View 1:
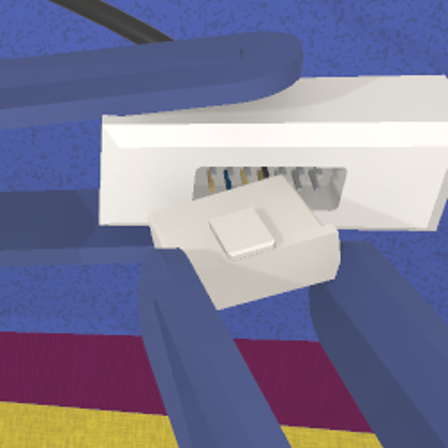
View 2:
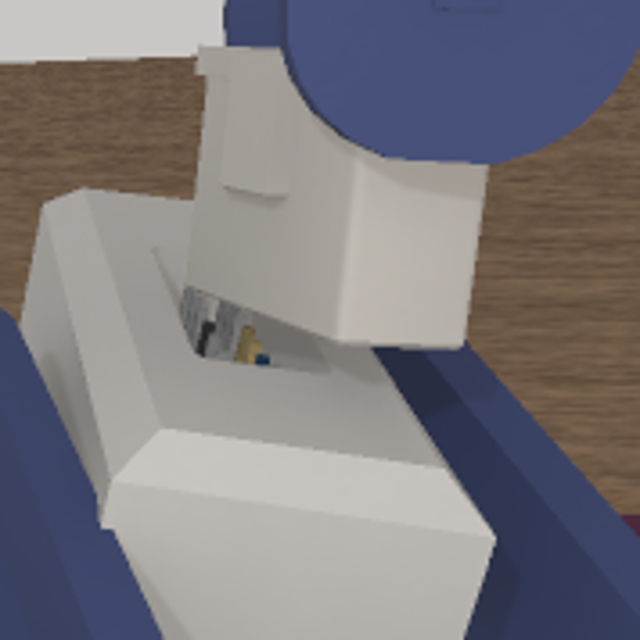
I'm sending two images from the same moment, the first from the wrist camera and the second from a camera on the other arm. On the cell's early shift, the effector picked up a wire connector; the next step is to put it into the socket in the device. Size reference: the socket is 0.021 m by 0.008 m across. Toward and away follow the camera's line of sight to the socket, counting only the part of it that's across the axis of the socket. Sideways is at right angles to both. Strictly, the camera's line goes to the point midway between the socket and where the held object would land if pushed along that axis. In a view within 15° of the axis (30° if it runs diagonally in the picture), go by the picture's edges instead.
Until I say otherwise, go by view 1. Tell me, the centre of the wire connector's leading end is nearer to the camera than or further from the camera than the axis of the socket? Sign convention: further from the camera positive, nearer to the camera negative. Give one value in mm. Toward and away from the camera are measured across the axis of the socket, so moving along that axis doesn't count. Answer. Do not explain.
0.9
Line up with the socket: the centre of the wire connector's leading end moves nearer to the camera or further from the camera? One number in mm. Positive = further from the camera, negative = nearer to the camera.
-0.9
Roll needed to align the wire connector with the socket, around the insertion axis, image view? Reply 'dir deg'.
cw 13
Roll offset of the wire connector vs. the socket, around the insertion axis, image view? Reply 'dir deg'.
ccw 13
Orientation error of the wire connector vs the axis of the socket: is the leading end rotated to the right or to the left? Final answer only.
left
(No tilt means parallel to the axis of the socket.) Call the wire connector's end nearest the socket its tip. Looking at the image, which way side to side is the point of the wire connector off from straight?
Left
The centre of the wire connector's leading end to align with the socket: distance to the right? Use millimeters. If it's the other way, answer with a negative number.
7.4
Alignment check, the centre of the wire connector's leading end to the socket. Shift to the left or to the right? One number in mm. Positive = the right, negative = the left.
7.4
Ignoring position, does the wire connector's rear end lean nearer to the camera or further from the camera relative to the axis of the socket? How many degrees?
0°
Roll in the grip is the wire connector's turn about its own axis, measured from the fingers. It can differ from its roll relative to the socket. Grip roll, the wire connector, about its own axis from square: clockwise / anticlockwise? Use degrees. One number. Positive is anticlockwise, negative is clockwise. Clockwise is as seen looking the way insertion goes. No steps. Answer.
18
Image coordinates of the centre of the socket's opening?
(266, 189)
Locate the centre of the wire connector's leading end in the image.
(217, 212)
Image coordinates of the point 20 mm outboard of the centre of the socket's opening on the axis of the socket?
(288, 276)
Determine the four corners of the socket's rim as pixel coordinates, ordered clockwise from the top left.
(195, 166), (348, 167), (337, 211), (191, 209)
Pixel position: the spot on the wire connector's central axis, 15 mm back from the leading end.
(252, 271)
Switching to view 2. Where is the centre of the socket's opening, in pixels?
(234, 304)
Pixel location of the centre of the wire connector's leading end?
(311, 316)
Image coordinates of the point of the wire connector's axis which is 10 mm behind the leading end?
(330, 156)
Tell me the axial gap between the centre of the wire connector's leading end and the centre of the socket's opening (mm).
2.4 mm
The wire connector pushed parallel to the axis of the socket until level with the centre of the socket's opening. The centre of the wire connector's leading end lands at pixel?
(301, 350)
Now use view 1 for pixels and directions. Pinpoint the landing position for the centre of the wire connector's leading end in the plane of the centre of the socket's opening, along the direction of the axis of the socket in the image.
(216, 203)
